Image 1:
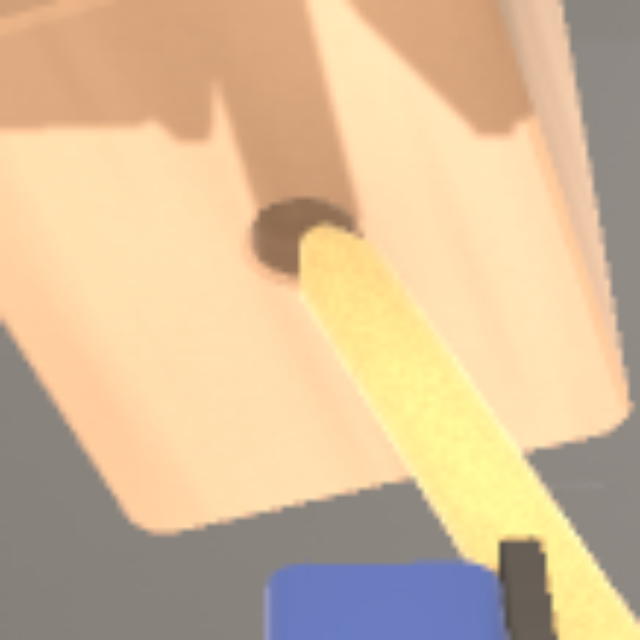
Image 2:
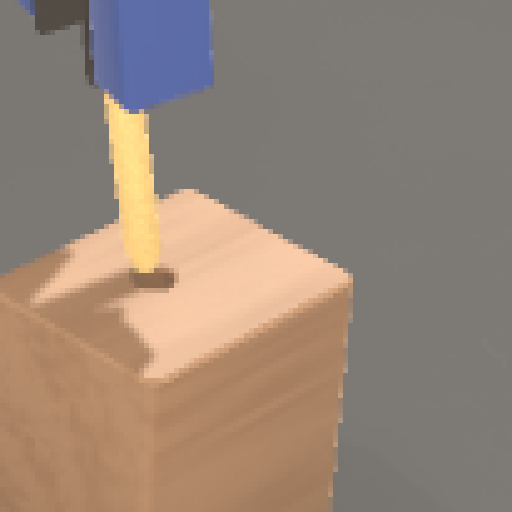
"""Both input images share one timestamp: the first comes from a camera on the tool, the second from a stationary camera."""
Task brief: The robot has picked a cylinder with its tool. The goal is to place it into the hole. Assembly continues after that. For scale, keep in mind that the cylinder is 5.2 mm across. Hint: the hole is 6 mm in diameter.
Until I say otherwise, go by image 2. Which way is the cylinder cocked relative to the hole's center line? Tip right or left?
Right
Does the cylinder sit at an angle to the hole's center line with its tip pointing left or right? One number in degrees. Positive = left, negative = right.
-11
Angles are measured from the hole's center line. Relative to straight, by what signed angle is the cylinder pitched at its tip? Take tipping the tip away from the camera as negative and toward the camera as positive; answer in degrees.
+20°
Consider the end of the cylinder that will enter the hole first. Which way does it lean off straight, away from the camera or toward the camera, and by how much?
Toward the camera, 20°
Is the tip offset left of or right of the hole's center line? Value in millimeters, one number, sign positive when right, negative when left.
-1.1
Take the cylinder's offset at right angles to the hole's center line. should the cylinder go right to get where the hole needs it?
yes
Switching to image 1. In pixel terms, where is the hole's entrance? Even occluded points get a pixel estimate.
(302, 243)
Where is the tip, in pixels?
(319, 241)
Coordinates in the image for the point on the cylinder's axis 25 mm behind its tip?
(529, 560)
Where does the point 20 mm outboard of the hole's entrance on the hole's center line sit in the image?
(308, 513)
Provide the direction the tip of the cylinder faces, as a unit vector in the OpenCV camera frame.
[-0.40, -0.68, 0.62]
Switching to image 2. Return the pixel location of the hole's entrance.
(153, 277)
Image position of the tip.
(146, 271)
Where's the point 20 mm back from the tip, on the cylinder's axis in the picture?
(128, 130)
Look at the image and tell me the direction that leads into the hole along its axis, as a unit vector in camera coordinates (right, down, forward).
[-0.08, 0.81, 0.58]
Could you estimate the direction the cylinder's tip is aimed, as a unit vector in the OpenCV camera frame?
[0.11, 0.96, 0.26]
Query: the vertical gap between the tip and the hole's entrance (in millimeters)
0.6 mm
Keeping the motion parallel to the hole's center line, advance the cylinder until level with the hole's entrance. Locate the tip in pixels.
(146, 275)
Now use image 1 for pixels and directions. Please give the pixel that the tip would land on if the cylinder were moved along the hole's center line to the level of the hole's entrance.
(319, 234)
